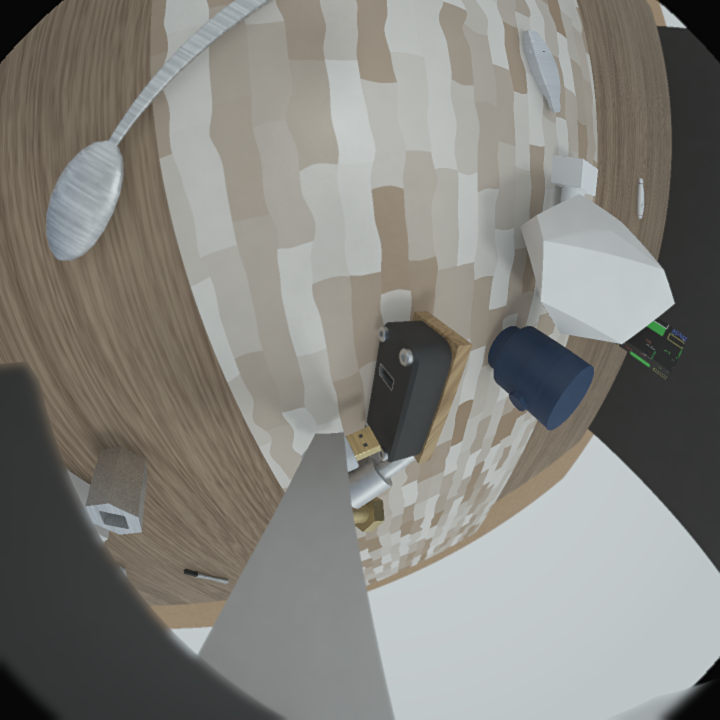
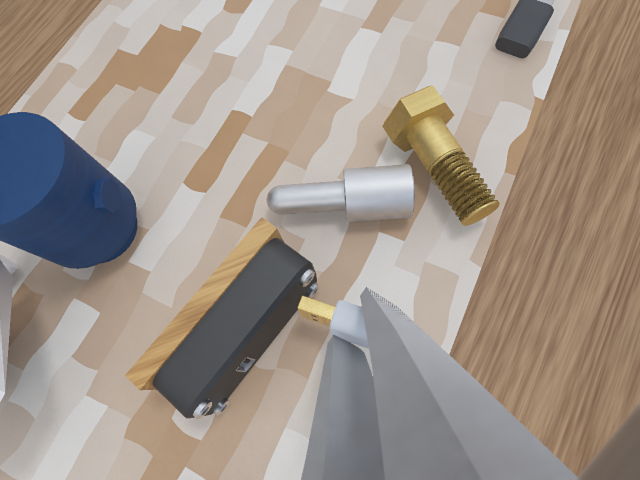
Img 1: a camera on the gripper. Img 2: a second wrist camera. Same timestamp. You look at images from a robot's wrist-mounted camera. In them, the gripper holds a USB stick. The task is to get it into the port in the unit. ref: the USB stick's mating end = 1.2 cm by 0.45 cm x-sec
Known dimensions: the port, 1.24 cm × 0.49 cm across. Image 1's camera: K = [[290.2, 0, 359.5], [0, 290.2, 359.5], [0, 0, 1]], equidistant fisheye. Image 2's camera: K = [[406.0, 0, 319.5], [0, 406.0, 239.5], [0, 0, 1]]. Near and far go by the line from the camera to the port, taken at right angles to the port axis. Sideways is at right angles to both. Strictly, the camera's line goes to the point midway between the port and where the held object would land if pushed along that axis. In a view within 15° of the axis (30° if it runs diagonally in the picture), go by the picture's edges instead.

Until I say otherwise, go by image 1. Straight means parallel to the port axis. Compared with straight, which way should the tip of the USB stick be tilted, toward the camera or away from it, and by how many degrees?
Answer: Away from the camera, 13°

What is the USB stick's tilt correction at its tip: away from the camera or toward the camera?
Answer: The tip needs 13° away from the camera.

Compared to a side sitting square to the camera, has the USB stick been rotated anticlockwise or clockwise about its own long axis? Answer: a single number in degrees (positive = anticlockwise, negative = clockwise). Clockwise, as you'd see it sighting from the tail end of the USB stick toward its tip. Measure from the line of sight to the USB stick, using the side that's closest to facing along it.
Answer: 32

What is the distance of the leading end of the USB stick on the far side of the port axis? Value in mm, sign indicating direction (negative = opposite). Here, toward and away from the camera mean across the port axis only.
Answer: 13

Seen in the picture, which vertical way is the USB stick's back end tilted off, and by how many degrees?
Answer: Down, 13°

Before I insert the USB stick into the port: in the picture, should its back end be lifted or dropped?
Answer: Lifted

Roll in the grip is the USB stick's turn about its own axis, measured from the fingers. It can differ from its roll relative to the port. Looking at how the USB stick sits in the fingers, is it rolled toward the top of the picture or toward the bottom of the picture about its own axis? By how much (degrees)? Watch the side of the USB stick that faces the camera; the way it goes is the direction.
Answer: 27° down

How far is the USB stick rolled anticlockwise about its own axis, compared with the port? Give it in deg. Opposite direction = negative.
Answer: -5

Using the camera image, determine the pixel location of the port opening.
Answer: (386, 376)

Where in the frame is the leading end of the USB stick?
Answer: (375, 437)

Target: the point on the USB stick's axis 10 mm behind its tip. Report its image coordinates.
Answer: (355, 446)

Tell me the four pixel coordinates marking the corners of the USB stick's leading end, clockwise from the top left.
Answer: (369, 425), (380, 445), (381, 450), (370, 430)

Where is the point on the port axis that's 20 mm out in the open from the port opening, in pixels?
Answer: (340, 383)

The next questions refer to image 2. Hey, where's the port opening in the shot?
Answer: (246, 364)

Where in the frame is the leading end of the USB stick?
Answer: (301, 306)

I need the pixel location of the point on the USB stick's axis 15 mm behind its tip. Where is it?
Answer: (343, 320)

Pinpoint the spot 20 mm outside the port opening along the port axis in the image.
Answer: (289, 403)

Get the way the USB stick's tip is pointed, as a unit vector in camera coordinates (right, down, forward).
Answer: [-0.94, -0.29, 0.19]

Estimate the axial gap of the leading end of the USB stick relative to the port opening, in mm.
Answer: 5

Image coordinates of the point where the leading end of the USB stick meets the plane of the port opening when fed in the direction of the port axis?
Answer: (291, 298)

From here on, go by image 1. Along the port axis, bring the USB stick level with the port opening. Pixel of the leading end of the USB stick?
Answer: (384, 435)

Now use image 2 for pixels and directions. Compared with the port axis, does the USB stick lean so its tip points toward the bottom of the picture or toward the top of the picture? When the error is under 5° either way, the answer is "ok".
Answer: down
